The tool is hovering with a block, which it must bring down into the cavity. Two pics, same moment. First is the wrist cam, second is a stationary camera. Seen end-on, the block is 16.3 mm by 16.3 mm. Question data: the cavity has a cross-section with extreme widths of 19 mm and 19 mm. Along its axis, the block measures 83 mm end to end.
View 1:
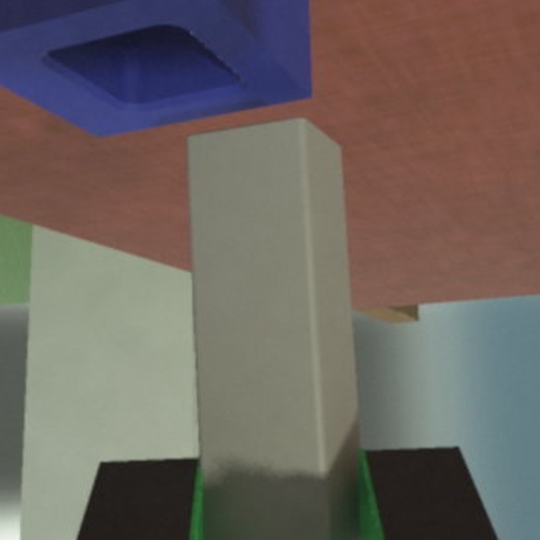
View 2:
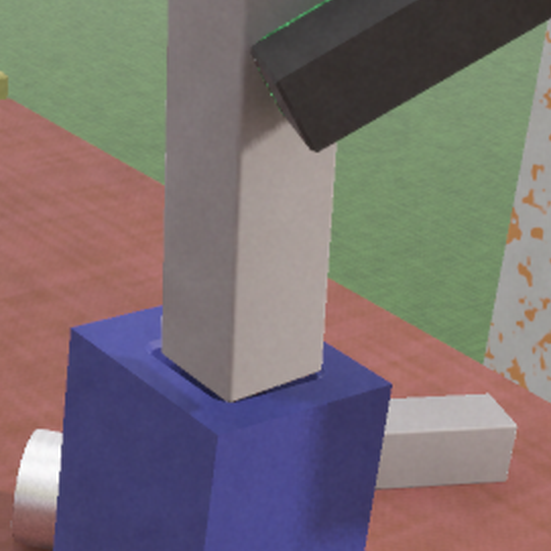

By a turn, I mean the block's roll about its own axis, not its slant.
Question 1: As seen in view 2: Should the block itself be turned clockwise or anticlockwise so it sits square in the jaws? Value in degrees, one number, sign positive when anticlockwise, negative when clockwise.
-22

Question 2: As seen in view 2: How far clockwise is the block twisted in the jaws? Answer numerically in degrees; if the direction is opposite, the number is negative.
-22
